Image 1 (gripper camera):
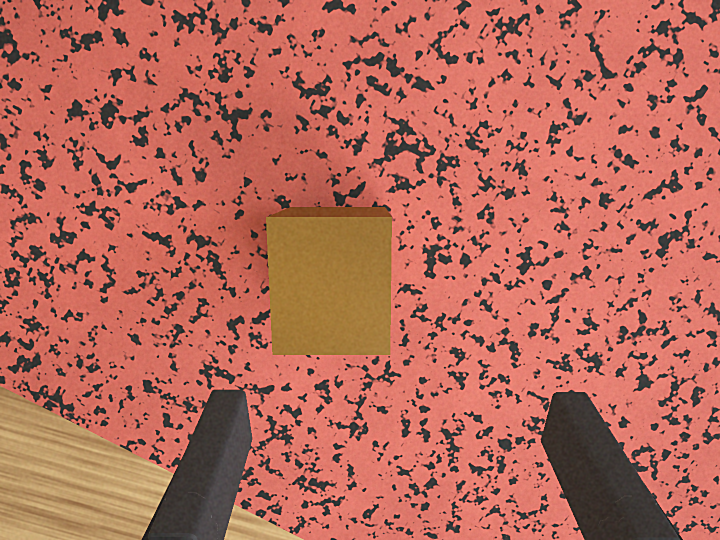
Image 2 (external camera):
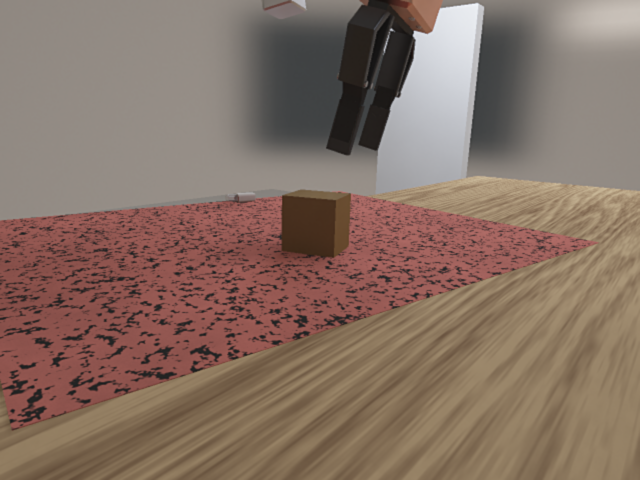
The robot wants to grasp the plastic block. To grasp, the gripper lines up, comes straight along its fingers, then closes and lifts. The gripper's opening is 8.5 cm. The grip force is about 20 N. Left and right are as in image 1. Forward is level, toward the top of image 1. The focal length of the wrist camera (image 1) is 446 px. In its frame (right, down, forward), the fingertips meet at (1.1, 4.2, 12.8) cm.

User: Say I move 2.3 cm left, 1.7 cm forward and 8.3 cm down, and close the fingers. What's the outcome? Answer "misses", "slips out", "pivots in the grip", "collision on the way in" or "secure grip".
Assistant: secure grip
